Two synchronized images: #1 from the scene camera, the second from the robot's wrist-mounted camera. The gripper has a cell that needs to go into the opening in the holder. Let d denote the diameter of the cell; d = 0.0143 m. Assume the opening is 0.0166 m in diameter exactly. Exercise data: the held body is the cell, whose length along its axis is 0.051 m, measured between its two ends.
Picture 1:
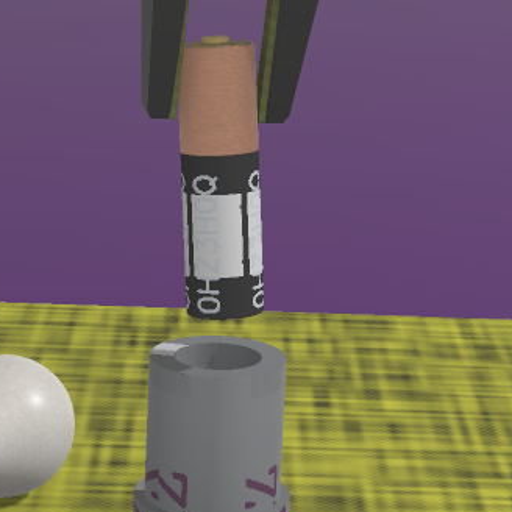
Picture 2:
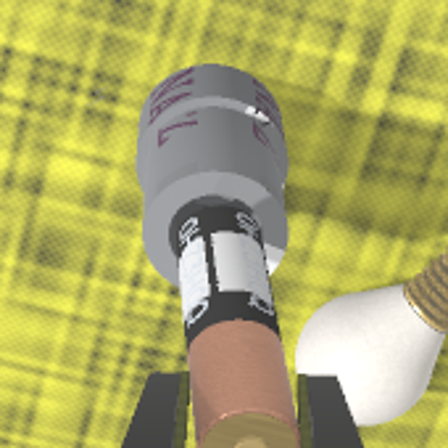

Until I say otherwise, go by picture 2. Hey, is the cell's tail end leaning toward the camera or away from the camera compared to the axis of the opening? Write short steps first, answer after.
Tip at [218, 238]
30 mm back along its center line: [235, 354]
If it were straight, that would be at [224, 339]
The difference has a component of 16.5 px away from the camera
At about 5.4 px/mm, that's 16.5 / 5.4 = 3.1 mm
Its tail end leans asin(3.1 / 30) = 6° that way, so its tip points toward the camera
=> Away
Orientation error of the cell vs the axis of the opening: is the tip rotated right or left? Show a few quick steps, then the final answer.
Tip at [218, 238]
30 mm back along its center line: [235, 354]
If it were straight, that would be at [224, 339]
The difference has a component of 10.3 px right
At about 6.79 px/mm, that's 10.3 / 6.79 = 1.5 mm
Its tail end leans asin(1.5 / 30) = 3° that way, so its tip points left
=> Left
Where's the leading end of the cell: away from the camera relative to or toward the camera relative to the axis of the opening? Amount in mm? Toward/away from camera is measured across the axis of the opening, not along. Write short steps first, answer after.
Picture 2: tip at [218, 238], opening at [215, 235]
Picture 1: tip at [225, 312], opening at [218, 356]
Let g be the gap along the axis, d the offset away from picture 2's camera, and s the offset to the right in picture 2
s ≈ 0.5 mm
In picture 2 it looks 0.6 mm out along the axis: 0.5 g + 0.86 d = 0.6
In picture 1 it looks 8.0 mm out along the axis: 0.95 g + 0.29 d - 0.09 s = 8.0
Solving: g = 10.0 mm, d = -5.1 mm
=> Toward, 5.1 mm
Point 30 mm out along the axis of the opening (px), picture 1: [224, 201]
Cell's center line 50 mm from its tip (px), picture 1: [215, 43]
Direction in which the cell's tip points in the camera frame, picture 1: [0.03, 0.99, 0.11]
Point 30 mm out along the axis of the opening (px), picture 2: [220, 330]
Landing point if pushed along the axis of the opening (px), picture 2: [217, 210]
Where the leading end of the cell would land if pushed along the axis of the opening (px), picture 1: [223, 364]
